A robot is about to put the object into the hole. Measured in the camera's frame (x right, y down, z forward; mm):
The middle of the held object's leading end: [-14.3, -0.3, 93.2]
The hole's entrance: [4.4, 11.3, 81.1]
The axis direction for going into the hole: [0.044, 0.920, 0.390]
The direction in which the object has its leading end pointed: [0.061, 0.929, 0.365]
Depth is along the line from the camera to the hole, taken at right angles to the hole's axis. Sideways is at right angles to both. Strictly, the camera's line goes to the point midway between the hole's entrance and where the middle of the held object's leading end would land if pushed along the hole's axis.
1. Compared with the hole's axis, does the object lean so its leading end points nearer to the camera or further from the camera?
Nearer
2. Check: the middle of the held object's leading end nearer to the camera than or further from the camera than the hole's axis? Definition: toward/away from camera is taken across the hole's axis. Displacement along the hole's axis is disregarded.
Further
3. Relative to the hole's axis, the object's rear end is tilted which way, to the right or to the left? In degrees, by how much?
Left, 1°
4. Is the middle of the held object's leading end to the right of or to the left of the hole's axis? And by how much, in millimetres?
Left, 17 mm
